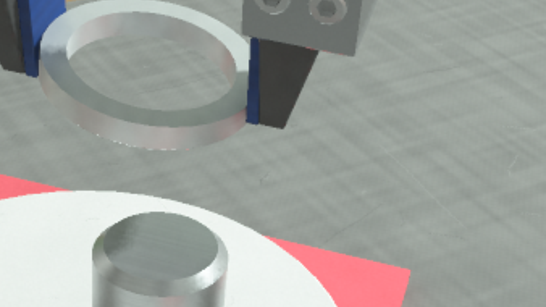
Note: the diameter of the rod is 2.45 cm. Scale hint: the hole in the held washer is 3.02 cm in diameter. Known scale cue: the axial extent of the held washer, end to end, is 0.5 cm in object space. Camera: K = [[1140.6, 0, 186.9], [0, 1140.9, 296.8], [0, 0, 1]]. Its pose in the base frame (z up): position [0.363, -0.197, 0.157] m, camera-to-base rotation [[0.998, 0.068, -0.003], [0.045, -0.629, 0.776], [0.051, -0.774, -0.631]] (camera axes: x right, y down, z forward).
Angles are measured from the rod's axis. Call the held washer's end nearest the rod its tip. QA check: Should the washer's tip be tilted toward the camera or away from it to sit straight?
The tip should be tilted 6° toward the camera.
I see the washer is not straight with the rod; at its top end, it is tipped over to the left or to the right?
It is tipped to the right.
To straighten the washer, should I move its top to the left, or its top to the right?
Top to the left
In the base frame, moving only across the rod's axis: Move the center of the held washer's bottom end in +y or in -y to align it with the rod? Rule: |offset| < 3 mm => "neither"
-y
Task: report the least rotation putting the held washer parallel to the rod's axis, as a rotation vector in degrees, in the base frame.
[-6, -6, 0]
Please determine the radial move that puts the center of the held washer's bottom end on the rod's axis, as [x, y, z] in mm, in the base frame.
[4.1, -18.5, 0.0]
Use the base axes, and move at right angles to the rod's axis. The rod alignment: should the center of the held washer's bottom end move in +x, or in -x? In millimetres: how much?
+x, 4.1 mm
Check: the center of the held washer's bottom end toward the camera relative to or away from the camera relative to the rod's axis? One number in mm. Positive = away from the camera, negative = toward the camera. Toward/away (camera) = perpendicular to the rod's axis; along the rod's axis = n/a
18.7
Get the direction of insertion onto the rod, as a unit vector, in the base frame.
[0.00, 0.00, -1.00]
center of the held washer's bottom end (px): (148, 82)
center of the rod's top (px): (160, 244)
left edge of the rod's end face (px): (103, 242)
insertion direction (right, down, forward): [-0.05, 0.77, 0.63]
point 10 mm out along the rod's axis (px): (162, 198)
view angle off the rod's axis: 53 deg
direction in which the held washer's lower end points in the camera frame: [-0.16, 0.70, 0.70]
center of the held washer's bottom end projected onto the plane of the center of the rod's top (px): (145, 185)
